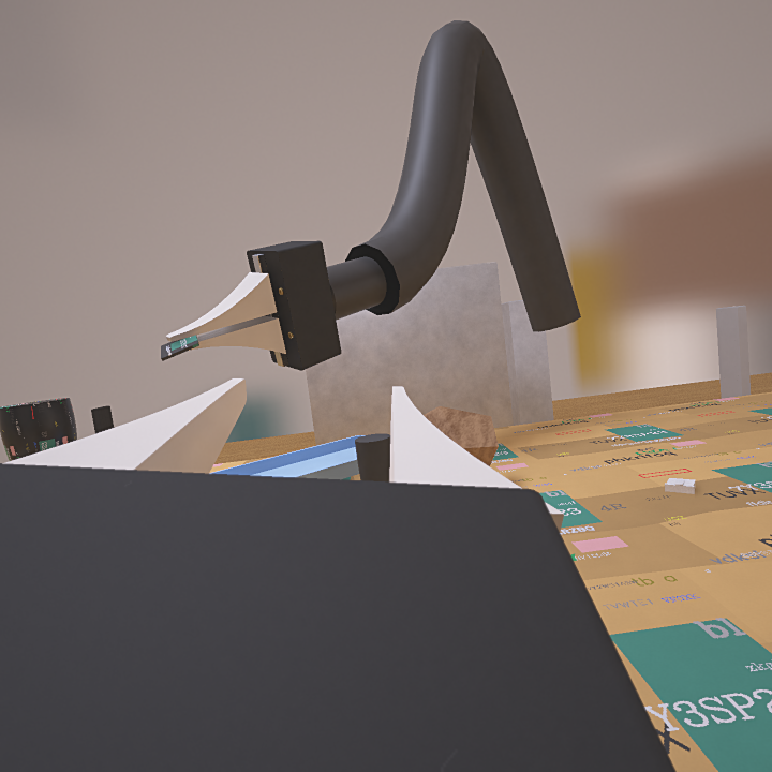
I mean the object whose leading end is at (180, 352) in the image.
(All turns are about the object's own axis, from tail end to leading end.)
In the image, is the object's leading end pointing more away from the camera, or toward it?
toward

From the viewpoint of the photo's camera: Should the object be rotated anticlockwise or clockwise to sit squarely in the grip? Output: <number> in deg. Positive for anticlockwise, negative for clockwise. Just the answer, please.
-10
